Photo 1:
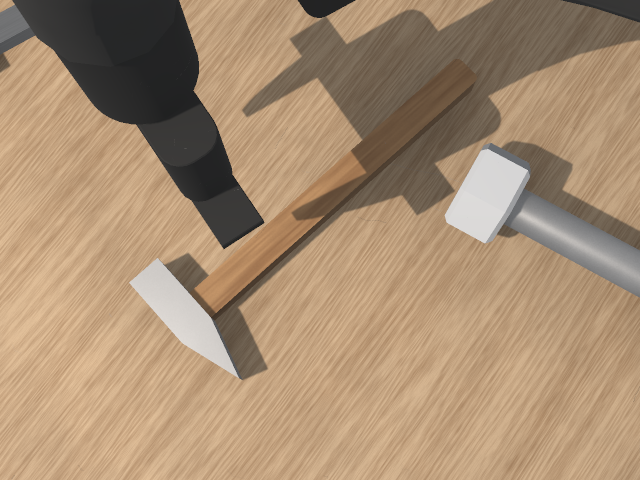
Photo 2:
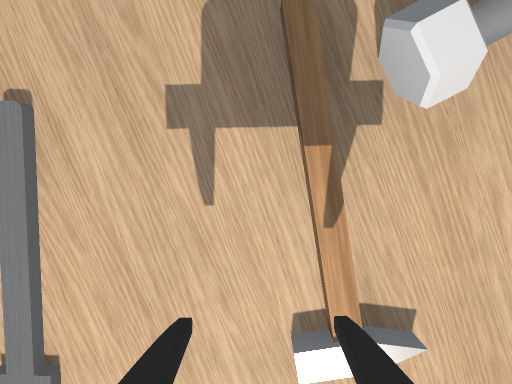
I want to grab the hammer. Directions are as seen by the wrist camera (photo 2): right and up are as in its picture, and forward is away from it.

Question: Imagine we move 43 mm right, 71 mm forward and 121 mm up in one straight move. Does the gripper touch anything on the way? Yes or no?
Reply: Yes

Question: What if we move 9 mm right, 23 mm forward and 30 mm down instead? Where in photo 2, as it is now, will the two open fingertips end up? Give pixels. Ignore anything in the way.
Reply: (216, 360) and (340, 359)
